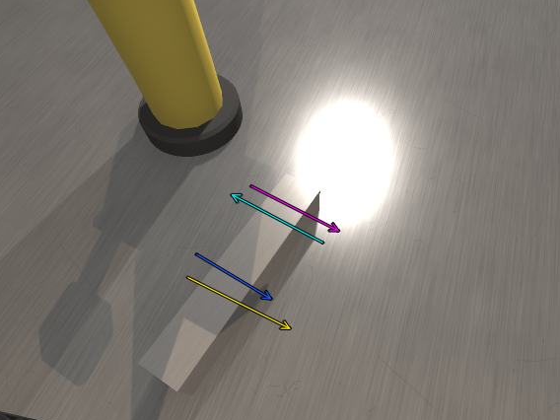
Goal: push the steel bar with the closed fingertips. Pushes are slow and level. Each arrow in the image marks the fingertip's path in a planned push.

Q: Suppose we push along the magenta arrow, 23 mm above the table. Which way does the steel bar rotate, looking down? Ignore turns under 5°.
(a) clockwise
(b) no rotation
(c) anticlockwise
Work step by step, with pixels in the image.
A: The push goes from (251, 186) to (338, 230).
In the image, it goes mostly right.
The center of mass is at (243, 274). Projected to the push's height, it's at (240, 269).
The push's line passes above the center of mass.
Pushing right, above the center of mass, turns it clockwise.
Answer: a
